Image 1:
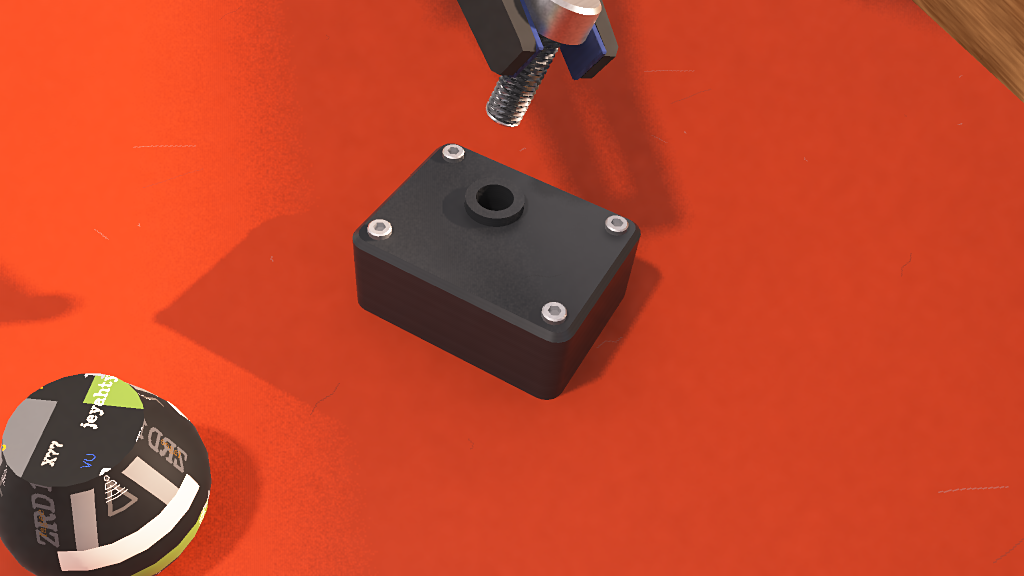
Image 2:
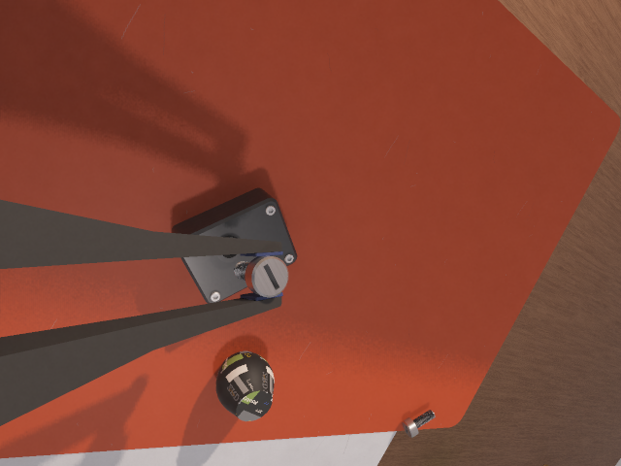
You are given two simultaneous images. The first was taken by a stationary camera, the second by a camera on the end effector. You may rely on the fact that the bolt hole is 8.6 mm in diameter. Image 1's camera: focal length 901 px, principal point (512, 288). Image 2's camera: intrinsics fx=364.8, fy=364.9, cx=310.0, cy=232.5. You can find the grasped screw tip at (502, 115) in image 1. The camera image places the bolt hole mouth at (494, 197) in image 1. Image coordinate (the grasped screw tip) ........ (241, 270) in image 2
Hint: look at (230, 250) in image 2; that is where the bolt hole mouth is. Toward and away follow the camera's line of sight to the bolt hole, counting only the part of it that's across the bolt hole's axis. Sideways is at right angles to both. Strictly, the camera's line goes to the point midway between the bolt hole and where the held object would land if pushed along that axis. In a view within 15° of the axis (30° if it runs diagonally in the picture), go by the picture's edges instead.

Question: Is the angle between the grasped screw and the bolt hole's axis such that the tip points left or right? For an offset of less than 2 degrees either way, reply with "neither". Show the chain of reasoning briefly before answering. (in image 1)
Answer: Tip at (502, 115)
20 mm back along its center line: (543, 33)
If it were straight, that would be at (509, 31)
The difference has a component of 35.0 px right
At about 5.26 px/mm, that's 35.0 / 5.26 = 6.7 mm
Its rear end leans asin(6.7 / 20) = 20° that way, so its tip points left
So: left
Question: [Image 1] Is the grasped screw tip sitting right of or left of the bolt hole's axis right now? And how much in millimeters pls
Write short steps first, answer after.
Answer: Tip at (502, 115), bolt hole at (494, 197)
Gap along the axis ≈ 22.9 mm
Pushed straight in, it lands at (495, 197)
Its miss has a component of 0.2 px right
Scale that way ≈ 4.45 px/mm
Offset = 0.2 / 4.45 = 0.0 mm
So: 0.0 mm
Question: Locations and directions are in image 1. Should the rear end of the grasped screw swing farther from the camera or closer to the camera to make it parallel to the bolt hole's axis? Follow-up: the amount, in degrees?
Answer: closer, 8 degrees
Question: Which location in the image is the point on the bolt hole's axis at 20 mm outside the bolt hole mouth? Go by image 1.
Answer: (500, 127)
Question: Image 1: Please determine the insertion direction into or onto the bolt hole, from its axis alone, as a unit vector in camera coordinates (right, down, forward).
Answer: [-0.08, 0.65, 0.75]
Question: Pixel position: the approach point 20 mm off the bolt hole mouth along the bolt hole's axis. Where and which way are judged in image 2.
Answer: (240, 267)
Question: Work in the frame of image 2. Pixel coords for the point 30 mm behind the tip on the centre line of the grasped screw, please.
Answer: (271, 277)
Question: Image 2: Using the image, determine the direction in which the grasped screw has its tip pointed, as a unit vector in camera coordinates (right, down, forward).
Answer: [-0.52, 0.00, 0.85]
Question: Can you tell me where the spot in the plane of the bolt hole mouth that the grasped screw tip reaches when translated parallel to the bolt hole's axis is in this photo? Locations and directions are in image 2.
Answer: (229, 250)
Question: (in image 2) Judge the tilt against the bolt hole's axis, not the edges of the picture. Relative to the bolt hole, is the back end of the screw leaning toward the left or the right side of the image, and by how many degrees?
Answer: Toward the right side, 15 degrees
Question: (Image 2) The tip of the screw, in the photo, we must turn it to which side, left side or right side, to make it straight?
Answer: right
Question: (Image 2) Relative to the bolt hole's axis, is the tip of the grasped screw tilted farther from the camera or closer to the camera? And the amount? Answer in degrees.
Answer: farther, 14 degrees
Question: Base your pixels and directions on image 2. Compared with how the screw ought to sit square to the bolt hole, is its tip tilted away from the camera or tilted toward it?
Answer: Away from the camera
